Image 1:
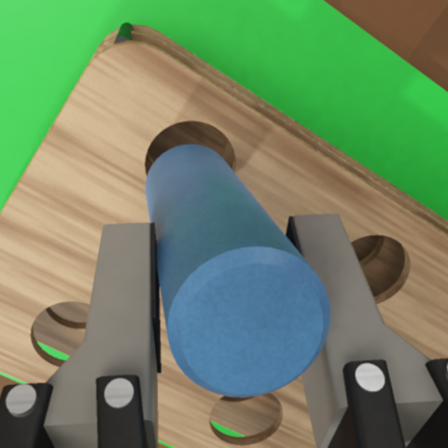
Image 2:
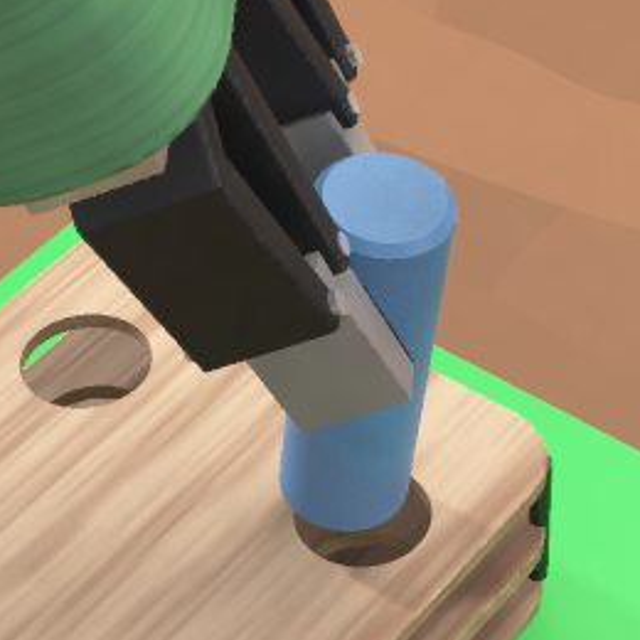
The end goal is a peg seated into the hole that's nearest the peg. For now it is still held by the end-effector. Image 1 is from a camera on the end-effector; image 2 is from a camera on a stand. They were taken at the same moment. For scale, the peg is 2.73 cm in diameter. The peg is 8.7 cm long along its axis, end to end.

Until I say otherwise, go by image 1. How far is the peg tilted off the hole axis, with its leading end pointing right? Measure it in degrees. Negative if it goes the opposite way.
-4
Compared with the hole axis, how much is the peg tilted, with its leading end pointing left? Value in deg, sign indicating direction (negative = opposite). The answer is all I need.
4
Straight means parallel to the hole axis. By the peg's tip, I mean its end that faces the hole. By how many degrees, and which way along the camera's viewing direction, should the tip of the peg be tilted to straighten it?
6° toward the camera
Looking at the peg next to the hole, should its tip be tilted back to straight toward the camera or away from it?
Its tip should be tilted back toward the camera.
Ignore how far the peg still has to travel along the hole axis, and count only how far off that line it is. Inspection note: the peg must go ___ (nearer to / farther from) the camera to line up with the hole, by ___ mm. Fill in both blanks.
Nearer to, 4 mm
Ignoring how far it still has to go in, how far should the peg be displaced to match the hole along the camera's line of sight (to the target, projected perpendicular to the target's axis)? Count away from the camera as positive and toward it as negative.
-4 mm
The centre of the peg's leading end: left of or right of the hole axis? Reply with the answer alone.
Left
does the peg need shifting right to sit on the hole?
yes
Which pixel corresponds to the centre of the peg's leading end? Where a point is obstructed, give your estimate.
(188, 185)
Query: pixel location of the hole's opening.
(190, 164)
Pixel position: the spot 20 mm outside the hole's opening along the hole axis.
(195, 189)
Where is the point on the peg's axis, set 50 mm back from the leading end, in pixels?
(215, 245)
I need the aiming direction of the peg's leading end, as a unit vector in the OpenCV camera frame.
[-0.13, -0.24, 0.96]
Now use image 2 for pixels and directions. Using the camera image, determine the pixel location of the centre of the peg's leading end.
(342, 485)
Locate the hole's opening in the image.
(362, 513)
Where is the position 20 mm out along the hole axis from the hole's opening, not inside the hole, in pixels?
(360, 450)
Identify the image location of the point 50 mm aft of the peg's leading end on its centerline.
(365, 328)
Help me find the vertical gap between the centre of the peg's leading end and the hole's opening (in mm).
8 mm
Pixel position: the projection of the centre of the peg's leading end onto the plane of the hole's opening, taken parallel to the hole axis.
(344, 509)
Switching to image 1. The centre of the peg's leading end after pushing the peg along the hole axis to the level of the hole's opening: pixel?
(187, 176)
